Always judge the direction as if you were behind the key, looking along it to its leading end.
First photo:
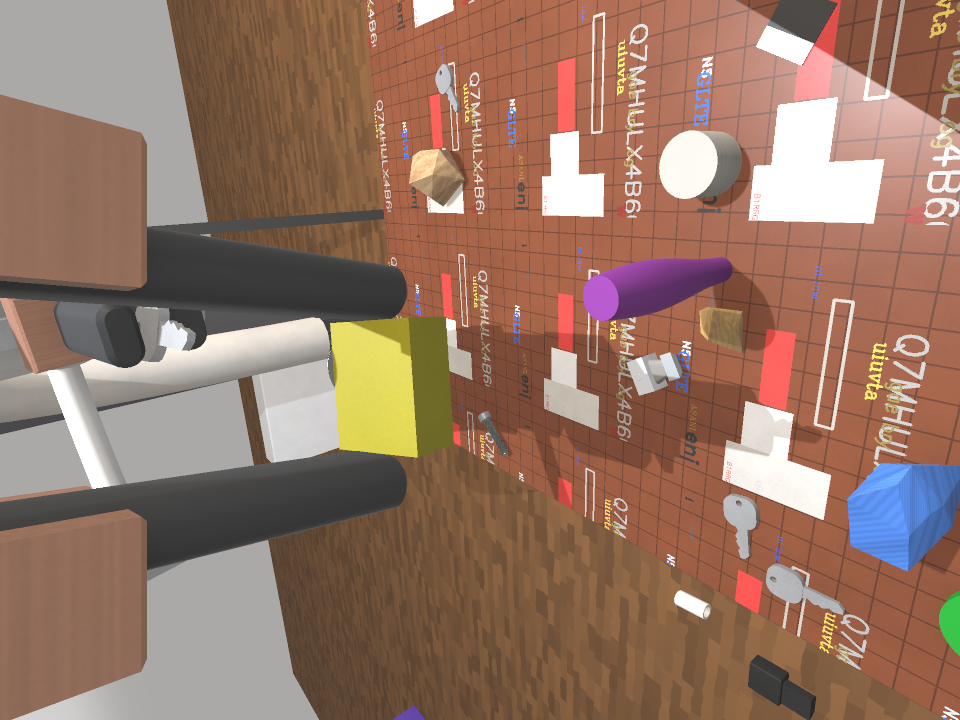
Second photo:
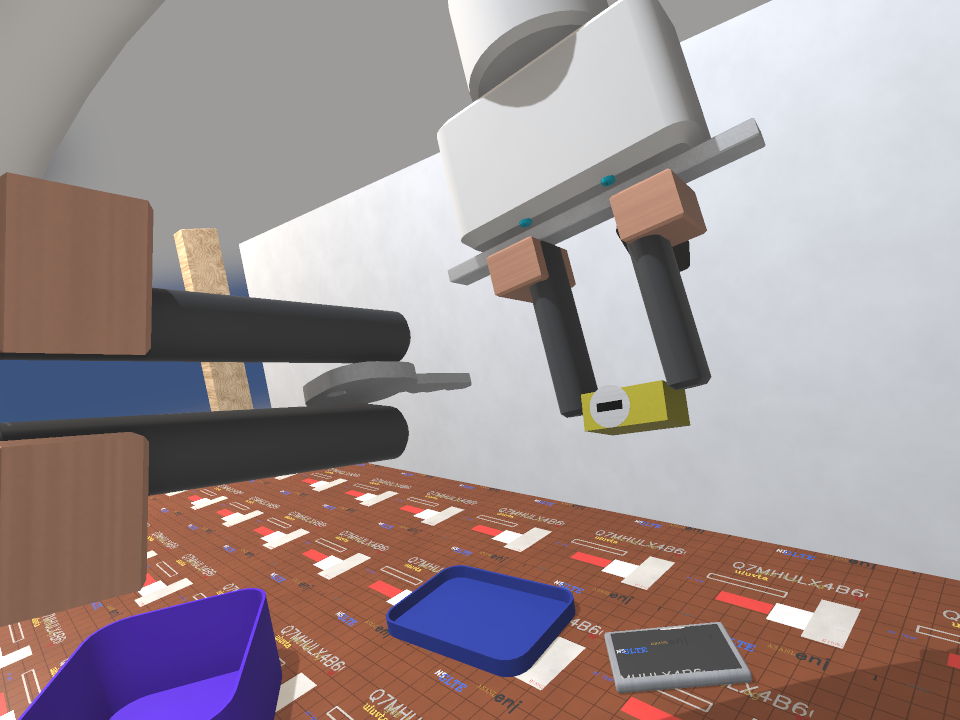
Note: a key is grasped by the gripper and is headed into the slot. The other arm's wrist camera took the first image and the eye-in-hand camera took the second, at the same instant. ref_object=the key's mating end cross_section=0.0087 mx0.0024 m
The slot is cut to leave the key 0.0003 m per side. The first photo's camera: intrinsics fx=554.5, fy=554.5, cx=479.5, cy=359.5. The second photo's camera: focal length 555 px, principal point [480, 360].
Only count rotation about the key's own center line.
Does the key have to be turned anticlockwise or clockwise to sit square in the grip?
Clockwise

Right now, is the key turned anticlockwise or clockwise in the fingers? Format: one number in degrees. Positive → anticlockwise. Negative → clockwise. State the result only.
20
